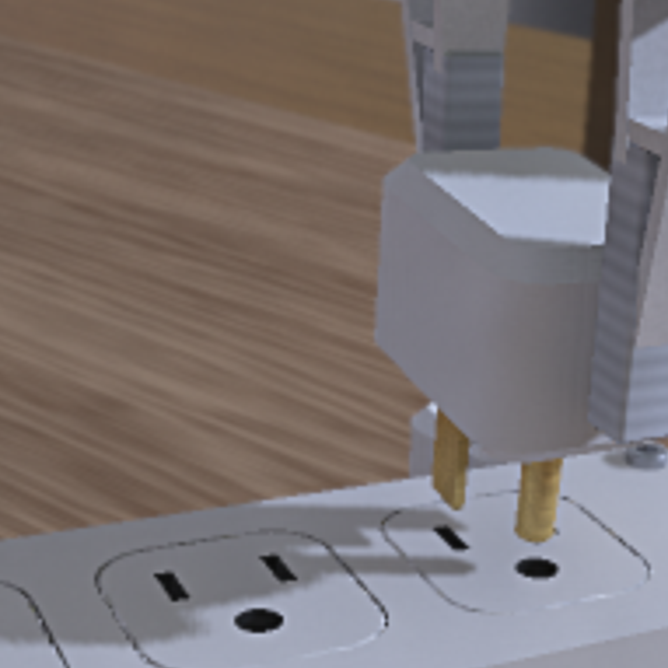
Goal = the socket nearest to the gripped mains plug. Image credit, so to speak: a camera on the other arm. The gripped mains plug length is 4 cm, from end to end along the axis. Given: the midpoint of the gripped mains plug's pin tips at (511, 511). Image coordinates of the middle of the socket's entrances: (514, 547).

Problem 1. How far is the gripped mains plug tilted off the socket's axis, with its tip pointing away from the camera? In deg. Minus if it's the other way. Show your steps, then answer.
Tip at (511, 511)
30 mm back along its center line: (536, 283)
If it were straight, that would be at (527, 276)
The difference has a component of 5.5 px nearer to the camera
At about 2.67 px/mm, that's 5.5 / 2.67 = 2.1 mm
Its top leans asin(2.1 / 30) = 4° that way, so its tip points further from the camera
Answer: 4

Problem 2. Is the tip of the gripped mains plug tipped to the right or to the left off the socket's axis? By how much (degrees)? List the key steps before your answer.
Tip at (511, 511)
30 mm back along its center line: (536, 283)
If it were straight, that would be at (527, 276)
The difference has a component of 9.6 px to the right
At about 8.79 px/mm, that's 9.6 / 8.79 = 1.1 mm
Its top leans asin(1.1 / 30) = 2° that way, so its tip points to the left
Answer: Left, 2 deg

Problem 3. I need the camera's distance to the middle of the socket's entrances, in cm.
20.0 cm

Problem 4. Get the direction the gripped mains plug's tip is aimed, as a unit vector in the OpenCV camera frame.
[-0.14, 0.84, 0.53]

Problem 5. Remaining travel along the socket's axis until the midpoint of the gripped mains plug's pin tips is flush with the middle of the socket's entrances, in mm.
5.1 mm

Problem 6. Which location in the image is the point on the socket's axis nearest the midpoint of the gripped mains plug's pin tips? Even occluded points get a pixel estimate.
(517, 511)

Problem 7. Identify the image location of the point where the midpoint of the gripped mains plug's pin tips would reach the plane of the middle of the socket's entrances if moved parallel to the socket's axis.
(508, 548)
